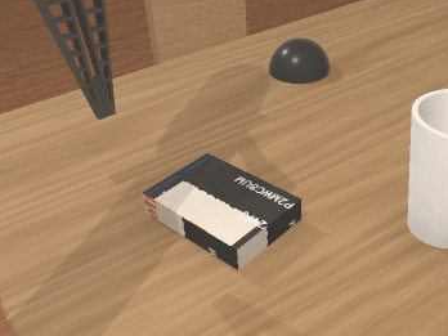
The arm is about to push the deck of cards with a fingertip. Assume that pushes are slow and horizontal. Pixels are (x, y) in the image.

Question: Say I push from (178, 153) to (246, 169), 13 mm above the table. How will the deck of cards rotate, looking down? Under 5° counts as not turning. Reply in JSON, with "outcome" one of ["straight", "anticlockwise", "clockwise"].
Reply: {"outcome": "clockwise"}
